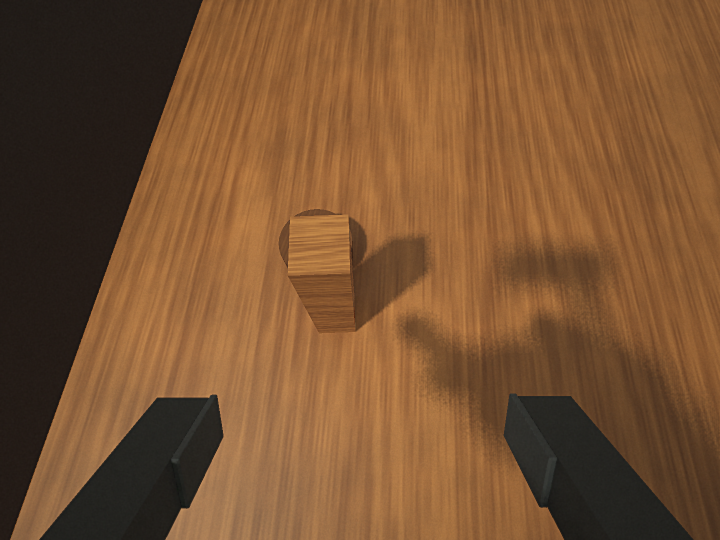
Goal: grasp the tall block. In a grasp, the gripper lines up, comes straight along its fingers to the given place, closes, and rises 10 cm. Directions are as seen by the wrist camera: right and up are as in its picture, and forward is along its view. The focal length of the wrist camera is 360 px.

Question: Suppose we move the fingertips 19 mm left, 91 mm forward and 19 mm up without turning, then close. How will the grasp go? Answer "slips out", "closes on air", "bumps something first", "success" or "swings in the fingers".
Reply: success

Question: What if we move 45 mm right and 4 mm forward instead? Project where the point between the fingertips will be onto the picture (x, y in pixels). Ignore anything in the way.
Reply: [540, 409]

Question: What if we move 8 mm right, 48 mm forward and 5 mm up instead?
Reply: [383, 349]
